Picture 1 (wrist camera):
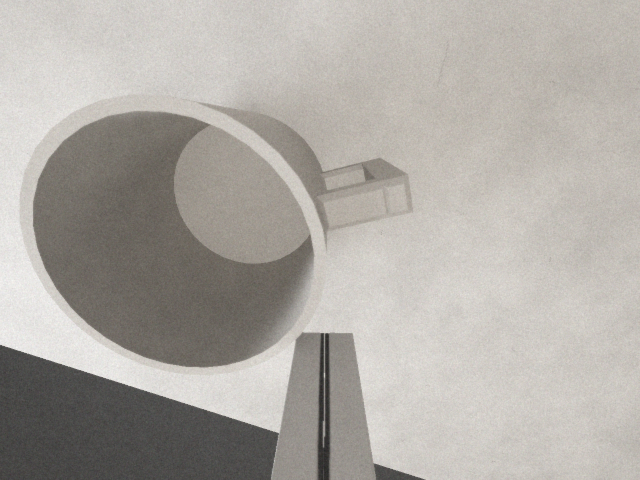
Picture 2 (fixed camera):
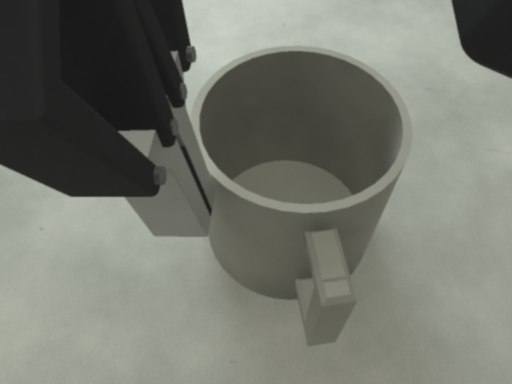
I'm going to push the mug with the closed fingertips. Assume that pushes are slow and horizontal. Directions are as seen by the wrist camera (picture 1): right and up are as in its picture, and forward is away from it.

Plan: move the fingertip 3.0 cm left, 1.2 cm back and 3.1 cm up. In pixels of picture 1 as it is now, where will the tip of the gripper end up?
[230, 268]

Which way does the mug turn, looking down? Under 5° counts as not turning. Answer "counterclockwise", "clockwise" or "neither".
neither

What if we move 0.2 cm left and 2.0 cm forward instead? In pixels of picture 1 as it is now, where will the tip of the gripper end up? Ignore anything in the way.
[320, 333]

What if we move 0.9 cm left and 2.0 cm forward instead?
[303, 333]

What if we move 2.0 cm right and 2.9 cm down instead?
[380, 433]

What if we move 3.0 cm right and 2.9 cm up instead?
[408, 271]

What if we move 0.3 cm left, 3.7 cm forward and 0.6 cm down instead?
[317, 335]

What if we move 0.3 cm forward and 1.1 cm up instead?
[324, 319]

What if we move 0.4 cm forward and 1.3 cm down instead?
[324, 384]

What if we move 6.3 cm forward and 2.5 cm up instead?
[322, 265]
